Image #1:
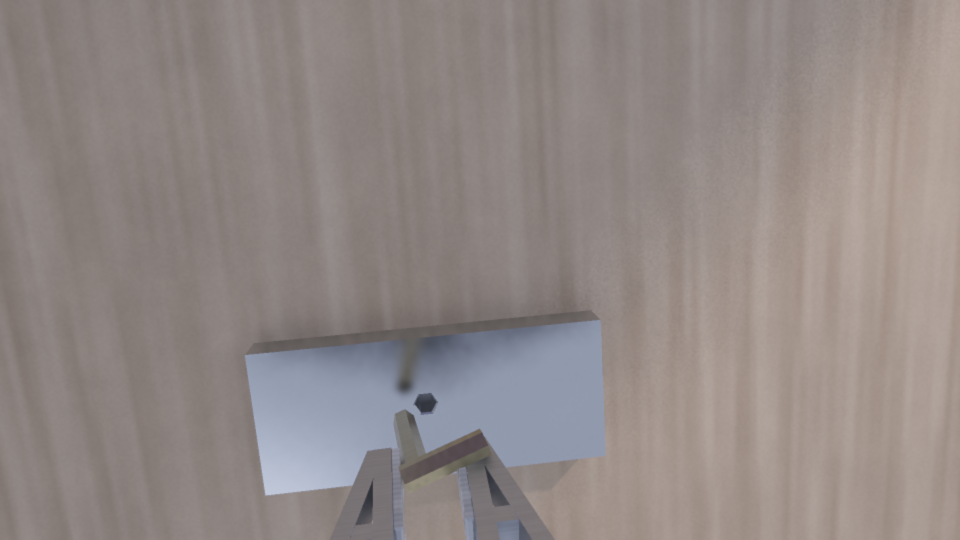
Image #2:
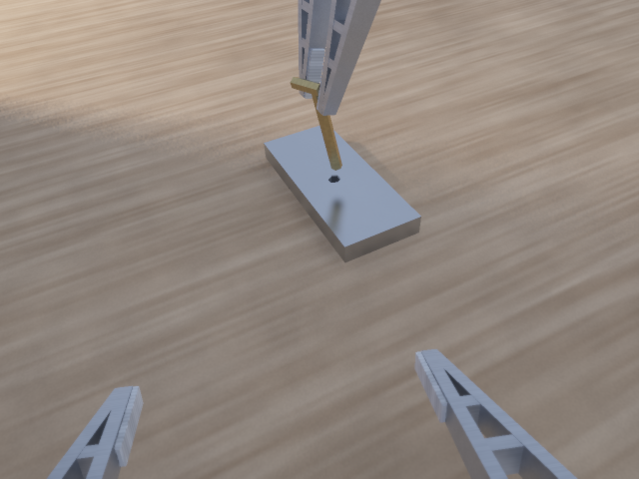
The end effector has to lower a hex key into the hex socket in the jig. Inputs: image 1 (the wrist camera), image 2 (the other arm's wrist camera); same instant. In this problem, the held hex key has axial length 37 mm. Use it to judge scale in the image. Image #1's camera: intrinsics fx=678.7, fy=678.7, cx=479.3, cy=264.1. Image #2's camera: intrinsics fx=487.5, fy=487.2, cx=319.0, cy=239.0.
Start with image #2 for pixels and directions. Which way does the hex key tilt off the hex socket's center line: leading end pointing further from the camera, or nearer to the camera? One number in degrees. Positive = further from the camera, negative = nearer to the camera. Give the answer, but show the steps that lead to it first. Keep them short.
If it were straight, the hex key would be seen about 54° from end-on
It's seen about 55° from end-on
Its rear end leans 55 - 54 = 1° further from the camera, so its leading end points nearer to the camera
=> -1
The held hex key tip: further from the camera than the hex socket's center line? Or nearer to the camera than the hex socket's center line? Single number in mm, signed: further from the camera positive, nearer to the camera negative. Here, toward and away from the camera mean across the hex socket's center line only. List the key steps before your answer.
Image #2: leading end at [337, 167], hex socket at [334, 178]
Image #1: leading end at [403, 419], hex socket at [425, 404]
Let g be the gap along the axis, d the offset away from image #2's camera, and s the offset to the right in image #2
s ≈ 1.4 mm
In image #2 it looks 4.5 mm out along the axis: 0.8 g + 0.61 d = 4.5
In image #1 it looks -4.9 mm across the axis (right is positive): 0.91 d - 0.42 s = -4.9
Solving: g = 9.2 mm, d = -4.7 mm
=> -4.7
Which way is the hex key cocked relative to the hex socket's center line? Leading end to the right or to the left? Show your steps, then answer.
Leading end at [337, 167]
30 mm back along its center line: [319, 101]
If it were straight, that would be at [334, 99]
The difference has a component of 15.0 px to the left
At about 2.77 px/mm, that's 15.0 / 2.77 = 5.4 mm
Its rear end leans asin(5.4 / 30) = 10° that way, so its leading end points to the right
=> Right
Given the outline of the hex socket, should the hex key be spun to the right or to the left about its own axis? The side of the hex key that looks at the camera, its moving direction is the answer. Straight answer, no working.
Left
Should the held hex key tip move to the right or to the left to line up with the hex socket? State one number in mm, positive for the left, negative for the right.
1.4
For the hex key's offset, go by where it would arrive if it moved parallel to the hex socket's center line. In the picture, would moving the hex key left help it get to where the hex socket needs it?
Yes
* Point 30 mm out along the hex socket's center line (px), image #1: [429, 468]
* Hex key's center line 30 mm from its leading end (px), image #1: [414, 463]
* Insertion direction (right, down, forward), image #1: [-0.10, -0.19, 0.98]
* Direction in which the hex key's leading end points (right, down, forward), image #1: [-0.17, -0.02, 0.98]
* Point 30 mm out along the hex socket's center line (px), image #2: [331, 115]
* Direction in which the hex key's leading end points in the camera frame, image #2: [0.23, 0.70, 0.68]
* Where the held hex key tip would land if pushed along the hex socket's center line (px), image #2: [337, 185]
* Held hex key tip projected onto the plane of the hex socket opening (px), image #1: [403, 402]
